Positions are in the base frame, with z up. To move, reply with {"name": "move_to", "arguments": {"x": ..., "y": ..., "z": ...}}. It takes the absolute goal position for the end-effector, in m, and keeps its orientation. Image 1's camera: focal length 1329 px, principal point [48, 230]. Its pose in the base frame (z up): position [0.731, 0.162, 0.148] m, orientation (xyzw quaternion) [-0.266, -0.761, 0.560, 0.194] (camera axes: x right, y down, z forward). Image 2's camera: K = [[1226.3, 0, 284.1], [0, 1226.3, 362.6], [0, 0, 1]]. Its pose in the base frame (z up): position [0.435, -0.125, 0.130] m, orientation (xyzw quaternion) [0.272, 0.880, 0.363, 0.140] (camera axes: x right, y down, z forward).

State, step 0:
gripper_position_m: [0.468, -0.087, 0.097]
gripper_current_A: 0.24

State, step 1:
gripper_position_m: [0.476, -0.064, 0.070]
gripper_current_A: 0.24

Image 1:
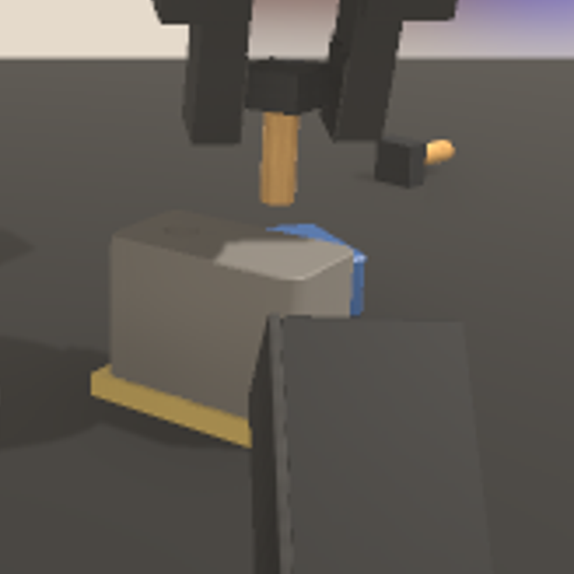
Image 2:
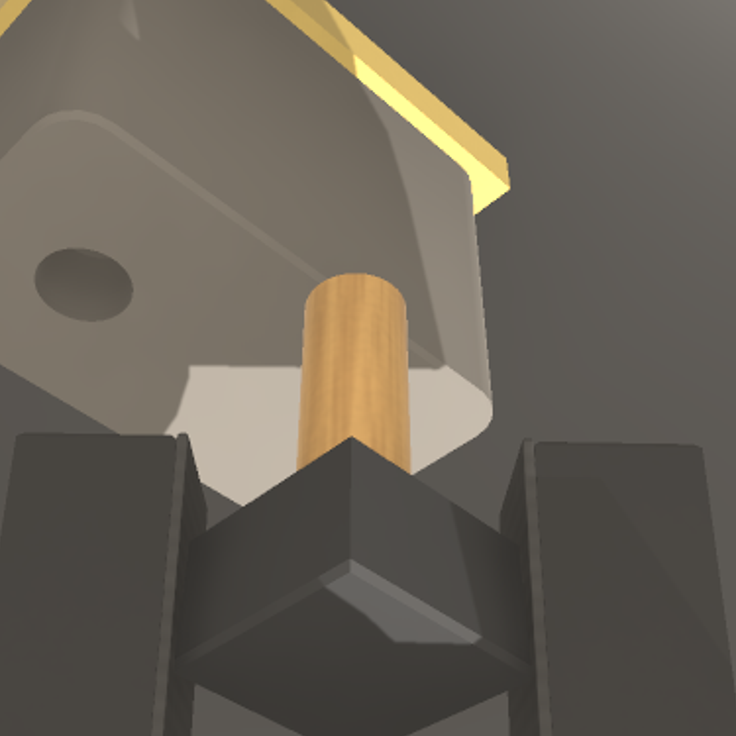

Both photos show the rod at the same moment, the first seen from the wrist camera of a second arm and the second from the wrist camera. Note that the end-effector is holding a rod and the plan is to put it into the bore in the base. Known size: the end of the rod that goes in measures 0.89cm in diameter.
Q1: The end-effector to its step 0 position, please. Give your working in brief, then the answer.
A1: Now at [0.476, -0.064, 0.070]
Move by [-0.008, -0.023, 0.027]
x: 0.476 - 0.008 = 0.468
y: -0.064 - 0.023 = -0.087
z: 0.070 + 0.027 = 0.097
Answer: {"name": "move_to", "arguments": {"x": 0.468, "y": -0.087, "z": 0.097}}

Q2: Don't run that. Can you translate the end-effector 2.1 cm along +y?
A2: {"name": "move_to", "arguments": {"x": 0.476, "y": -0.043, "z": 0.070}}
